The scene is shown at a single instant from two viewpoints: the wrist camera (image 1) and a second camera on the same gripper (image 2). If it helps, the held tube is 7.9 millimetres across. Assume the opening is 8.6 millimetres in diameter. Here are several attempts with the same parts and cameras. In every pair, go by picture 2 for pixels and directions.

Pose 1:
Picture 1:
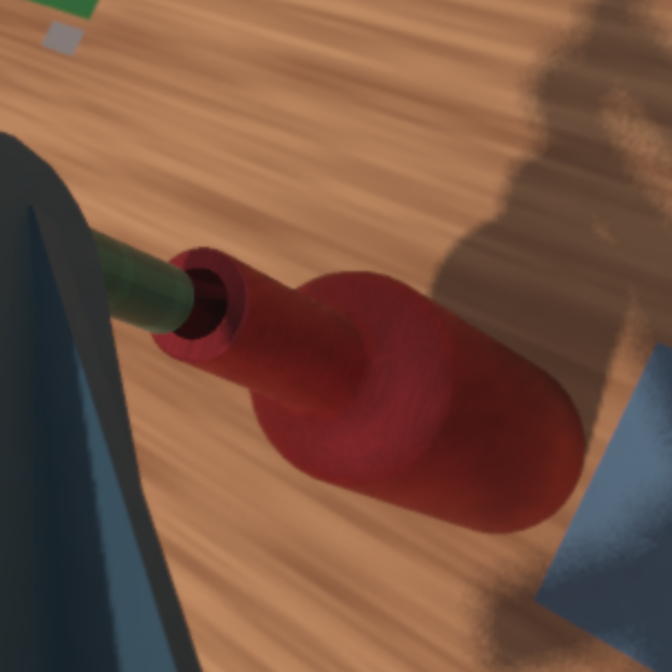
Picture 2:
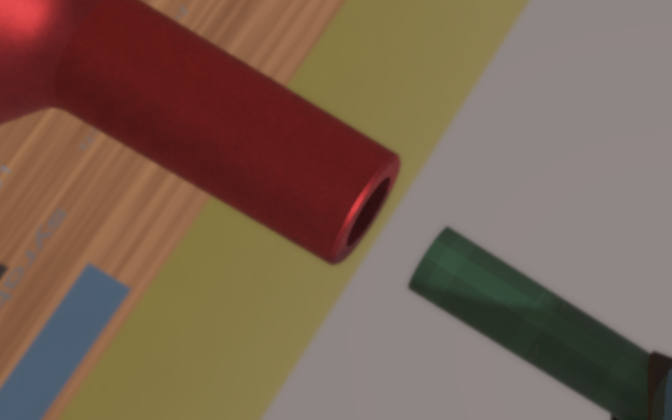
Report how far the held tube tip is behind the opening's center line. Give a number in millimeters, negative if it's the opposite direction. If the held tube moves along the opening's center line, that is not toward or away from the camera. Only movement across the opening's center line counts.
-1.2
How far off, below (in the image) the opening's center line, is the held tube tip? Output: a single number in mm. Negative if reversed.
1.0
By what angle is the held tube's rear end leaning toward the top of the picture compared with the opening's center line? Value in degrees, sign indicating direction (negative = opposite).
-1
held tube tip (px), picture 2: (428, 257)
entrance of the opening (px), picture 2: (368, 211)

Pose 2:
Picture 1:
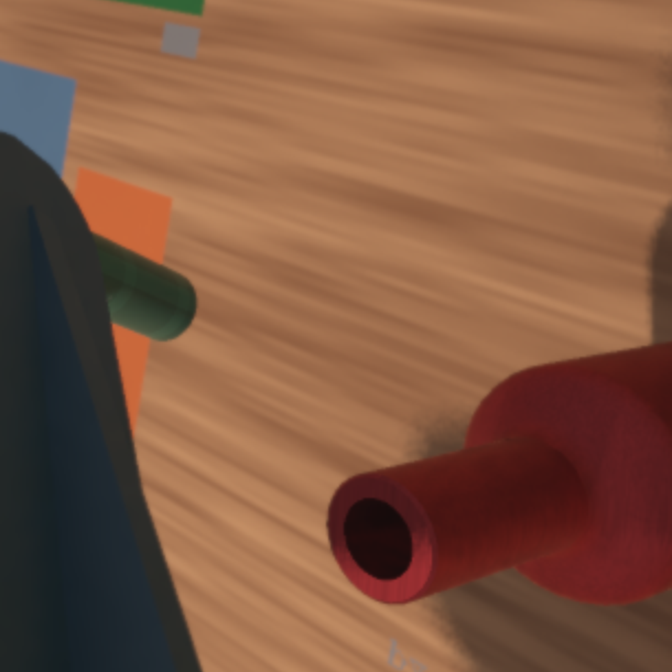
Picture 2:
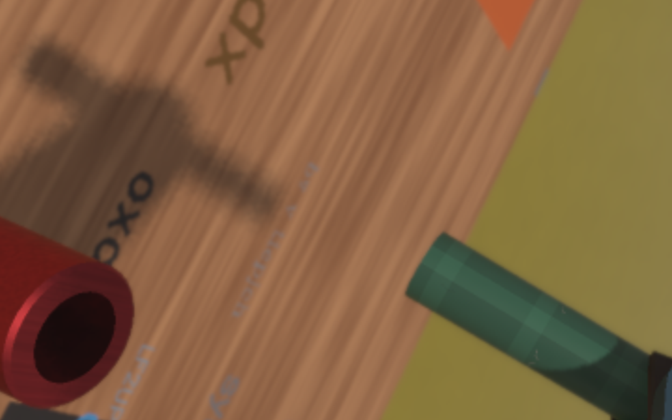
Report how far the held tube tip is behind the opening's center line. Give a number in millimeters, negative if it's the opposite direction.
21.2
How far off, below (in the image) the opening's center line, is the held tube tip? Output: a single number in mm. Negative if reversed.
-19.7
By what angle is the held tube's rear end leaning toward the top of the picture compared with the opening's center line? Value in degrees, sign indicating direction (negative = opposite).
-6
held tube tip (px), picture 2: (424, 263)
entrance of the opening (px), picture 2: (76, 337)

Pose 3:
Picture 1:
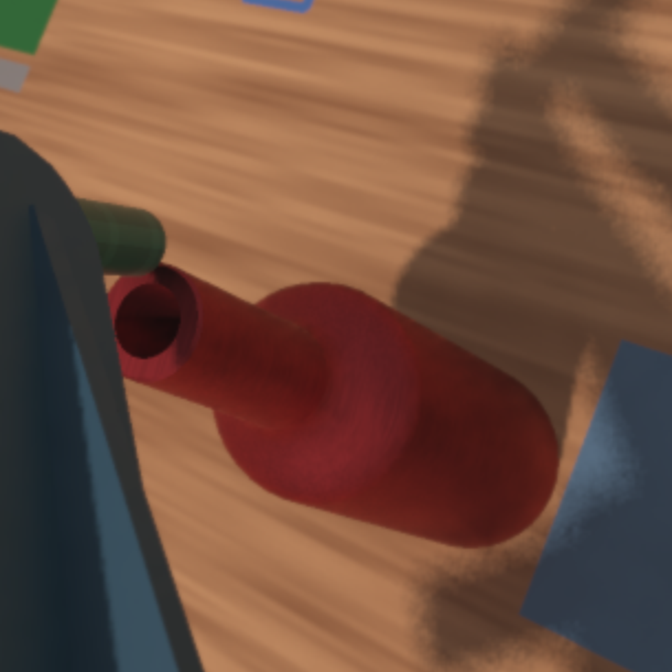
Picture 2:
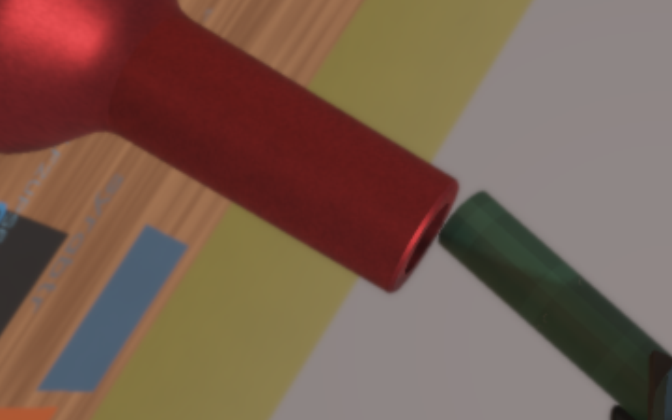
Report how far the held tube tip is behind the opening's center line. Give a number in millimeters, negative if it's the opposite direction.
8.2
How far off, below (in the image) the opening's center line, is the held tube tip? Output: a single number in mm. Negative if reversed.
-3.9
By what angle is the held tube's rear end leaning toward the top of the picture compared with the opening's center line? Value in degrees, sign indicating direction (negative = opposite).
-11
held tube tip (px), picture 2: (462, 217)
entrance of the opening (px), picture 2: (426, 238)

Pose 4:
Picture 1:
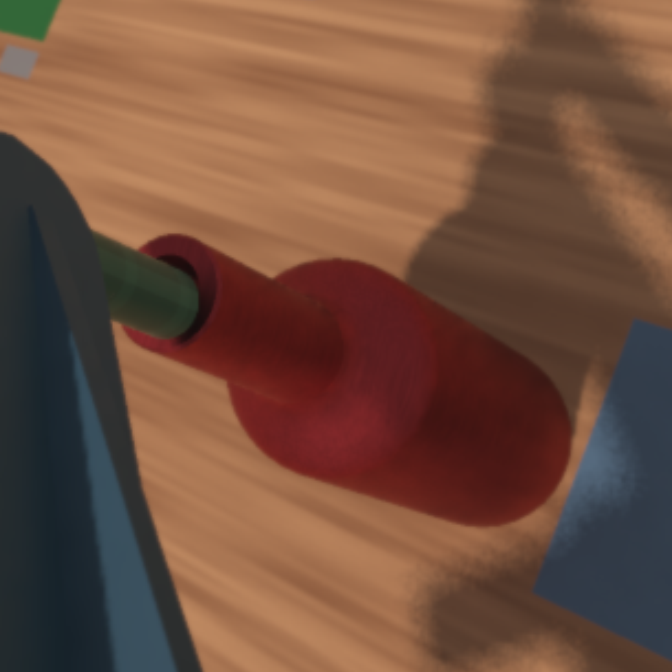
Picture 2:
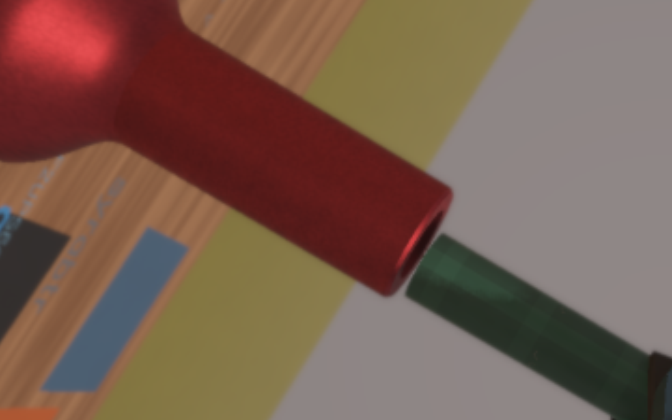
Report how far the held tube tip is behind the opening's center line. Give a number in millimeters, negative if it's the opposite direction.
-1.4
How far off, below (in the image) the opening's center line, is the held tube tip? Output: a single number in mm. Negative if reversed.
1.7
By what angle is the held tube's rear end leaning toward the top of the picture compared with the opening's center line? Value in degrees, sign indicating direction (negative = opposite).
0
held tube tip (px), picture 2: (424, 264)
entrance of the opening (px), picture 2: (422, 244)

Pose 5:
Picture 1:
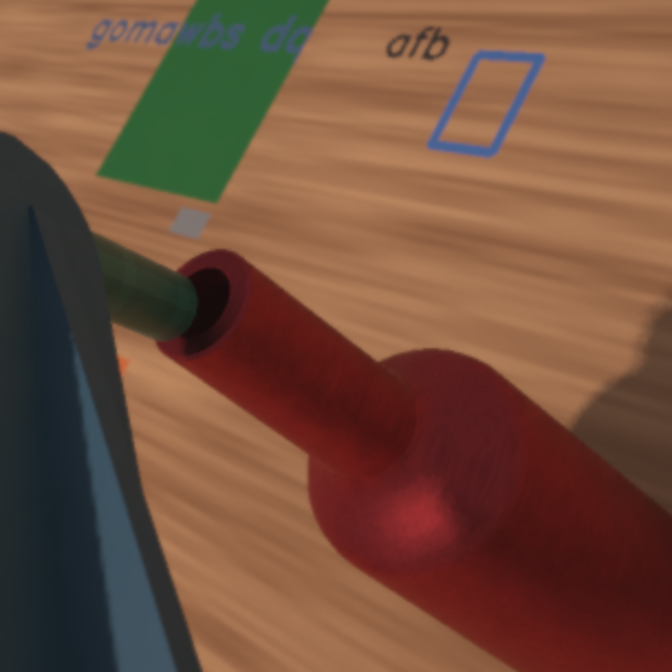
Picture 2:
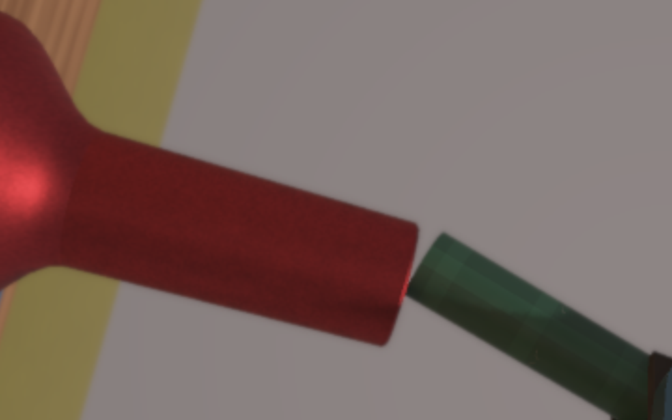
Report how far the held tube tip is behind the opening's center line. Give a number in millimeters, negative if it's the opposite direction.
-1.8
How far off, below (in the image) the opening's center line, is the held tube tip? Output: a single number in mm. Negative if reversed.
-2.9
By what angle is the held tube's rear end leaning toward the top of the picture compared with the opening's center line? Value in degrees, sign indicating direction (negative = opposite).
-15
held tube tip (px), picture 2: (424, 263)
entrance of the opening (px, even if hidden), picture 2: (402, 285)

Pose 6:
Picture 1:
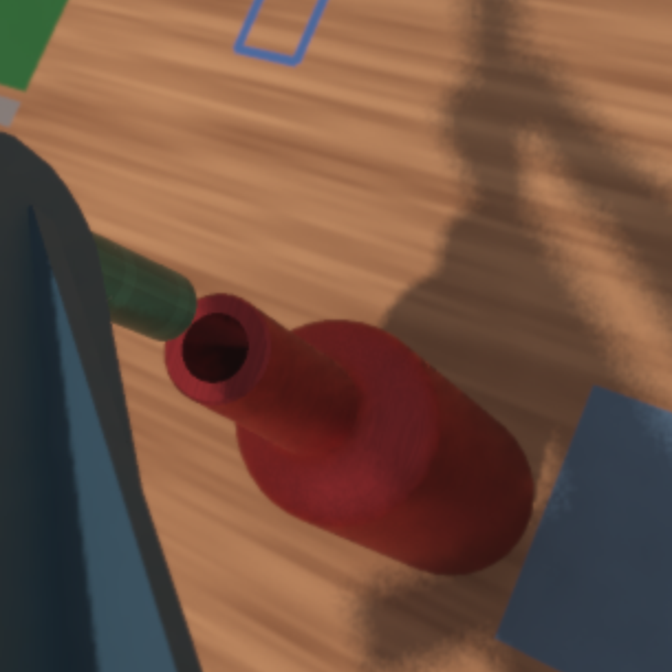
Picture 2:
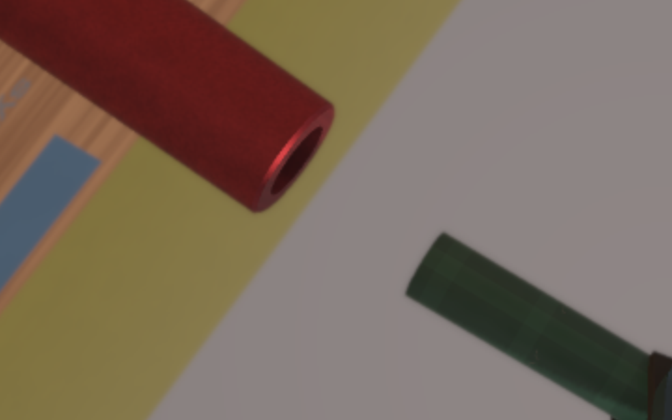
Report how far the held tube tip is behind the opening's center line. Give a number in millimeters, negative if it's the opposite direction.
0.9
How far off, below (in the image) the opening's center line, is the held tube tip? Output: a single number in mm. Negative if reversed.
1.2
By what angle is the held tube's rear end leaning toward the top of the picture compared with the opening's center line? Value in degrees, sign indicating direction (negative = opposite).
4
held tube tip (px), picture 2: (424, 263)
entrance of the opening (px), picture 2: (296, 160)
